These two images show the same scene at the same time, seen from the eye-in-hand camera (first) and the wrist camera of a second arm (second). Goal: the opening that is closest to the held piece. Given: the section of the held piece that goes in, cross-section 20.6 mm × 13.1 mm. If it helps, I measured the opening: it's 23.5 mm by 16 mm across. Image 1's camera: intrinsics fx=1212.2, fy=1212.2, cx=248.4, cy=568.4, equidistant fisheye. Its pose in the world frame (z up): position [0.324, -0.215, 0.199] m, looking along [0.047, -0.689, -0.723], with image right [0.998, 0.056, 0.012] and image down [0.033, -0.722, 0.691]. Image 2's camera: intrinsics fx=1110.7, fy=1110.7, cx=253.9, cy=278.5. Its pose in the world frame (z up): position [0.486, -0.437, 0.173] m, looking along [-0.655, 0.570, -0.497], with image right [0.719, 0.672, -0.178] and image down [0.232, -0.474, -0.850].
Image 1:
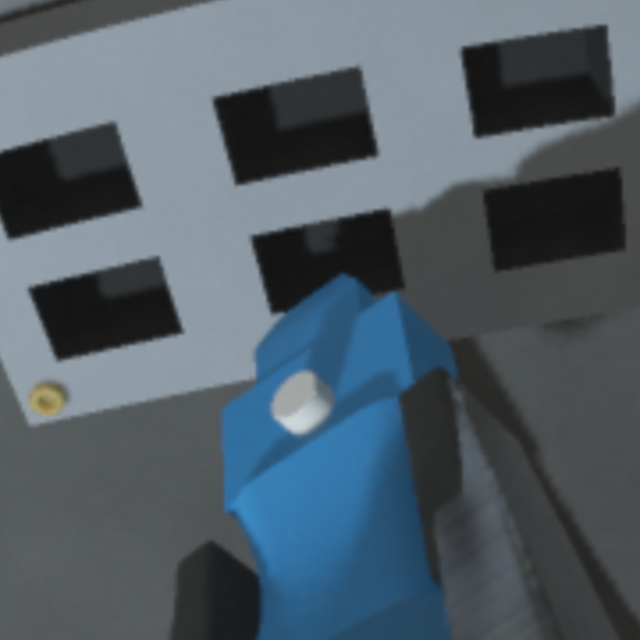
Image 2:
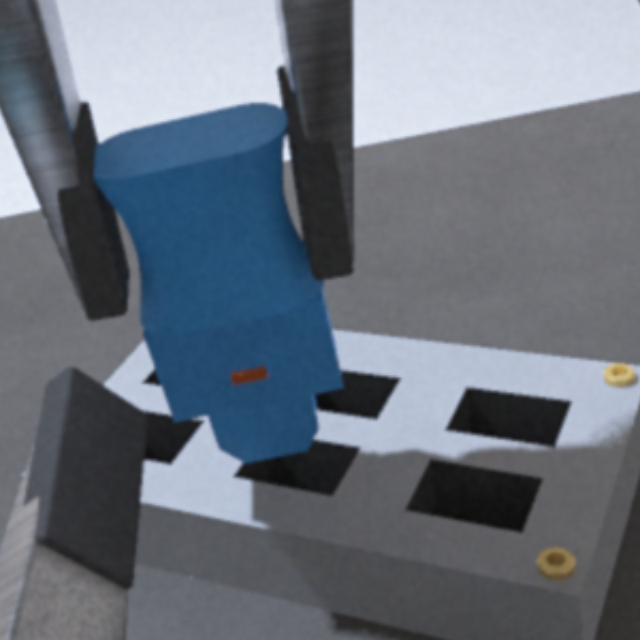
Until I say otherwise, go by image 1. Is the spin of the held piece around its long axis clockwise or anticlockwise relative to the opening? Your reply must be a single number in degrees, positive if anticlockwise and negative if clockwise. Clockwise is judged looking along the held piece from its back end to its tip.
28

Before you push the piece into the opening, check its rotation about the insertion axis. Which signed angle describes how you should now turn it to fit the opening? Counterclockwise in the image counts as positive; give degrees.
-28°

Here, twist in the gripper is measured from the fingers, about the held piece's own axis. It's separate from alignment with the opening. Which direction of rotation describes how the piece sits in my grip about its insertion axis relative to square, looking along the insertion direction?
Clockwise

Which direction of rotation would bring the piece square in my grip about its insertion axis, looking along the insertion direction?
Counterclockwise

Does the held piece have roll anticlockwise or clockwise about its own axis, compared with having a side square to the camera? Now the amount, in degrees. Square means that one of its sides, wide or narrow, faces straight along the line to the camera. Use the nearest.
33° anticlockwise

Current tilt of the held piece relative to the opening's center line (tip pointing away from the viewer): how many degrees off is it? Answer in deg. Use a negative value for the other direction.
-5

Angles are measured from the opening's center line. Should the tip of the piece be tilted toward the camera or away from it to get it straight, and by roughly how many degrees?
Away from the camera, 5°

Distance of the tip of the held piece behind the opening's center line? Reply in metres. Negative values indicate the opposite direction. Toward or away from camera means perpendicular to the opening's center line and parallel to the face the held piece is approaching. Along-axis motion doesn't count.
0.0044
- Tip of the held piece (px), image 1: (326, 311)
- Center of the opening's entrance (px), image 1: (329, 262)
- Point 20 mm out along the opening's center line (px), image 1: (337, 325)
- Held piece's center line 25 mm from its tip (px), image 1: (339, 412)
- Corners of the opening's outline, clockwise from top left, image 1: (249, 235), (389, 207), (405, 288), (271, 315)
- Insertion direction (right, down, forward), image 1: [-0.01, -0.69, 0.72]
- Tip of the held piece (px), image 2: (274, 442)
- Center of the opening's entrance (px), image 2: (297, 462)
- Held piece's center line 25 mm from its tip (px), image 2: (247, 351)
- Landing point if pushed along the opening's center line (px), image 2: (281, 473)
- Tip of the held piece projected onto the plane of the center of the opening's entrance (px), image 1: (323, 285)
